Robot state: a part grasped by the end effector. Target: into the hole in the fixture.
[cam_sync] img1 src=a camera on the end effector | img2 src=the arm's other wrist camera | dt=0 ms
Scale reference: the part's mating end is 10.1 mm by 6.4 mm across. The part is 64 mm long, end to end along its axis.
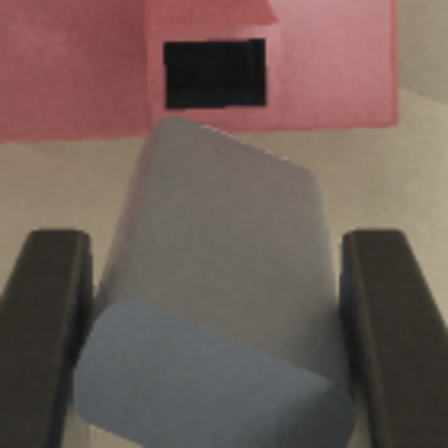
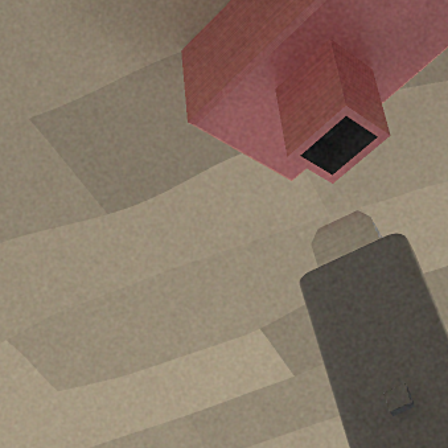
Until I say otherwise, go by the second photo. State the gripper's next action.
Swing the part's tail end 6 degrees left, pivoting on its leading end. Twist it 24 degrees counterclockwise, as seen from its tail end. Shift the part 2.2 mm right and 3.1 mm away from the camera. Then push it straight in.

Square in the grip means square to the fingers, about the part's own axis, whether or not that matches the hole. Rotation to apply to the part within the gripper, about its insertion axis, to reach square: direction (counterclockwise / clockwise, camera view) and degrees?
counterclockwise, 23°

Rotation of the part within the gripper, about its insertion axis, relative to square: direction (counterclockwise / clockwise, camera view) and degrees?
clockwise, 23°
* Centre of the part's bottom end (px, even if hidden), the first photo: x=229, y=161
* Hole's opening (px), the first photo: x=215, y=74
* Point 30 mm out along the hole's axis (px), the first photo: x=236, y=149
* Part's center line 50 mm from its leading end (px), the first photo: x=217, y=328
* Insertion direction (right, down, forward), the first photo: [-0.07, -0.16, 0.99]
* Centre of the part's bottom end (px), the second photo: x=342, y=227
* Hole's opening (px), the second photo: x=339, y=146
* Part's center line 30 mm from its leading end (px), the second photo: x=397, y=379
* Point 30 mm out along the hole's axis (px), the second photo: x=368, y=279
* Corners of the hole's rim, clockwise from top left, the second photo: x=299, y=155, x=346, y=115, x=378, y=136, x=332, y=175
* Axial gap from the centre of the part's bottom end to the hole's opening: 21.2 mm
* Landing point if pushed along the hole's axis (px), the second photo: x=323, y=136
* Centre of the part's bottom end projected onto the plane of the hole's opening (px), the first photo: x=215, y=107

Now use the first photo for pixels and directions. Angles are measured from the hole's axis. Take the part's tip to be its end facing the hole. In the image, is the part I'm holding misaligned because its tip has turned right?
Yes

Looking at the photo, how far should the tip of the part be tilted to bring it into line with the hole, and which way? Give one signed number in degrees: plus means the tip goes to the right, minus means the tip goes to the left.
-5°

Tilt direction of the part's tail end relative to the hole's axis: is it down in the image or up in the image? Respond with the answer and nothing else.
Up

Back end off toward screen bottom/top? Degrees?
Toward screen top, 3°
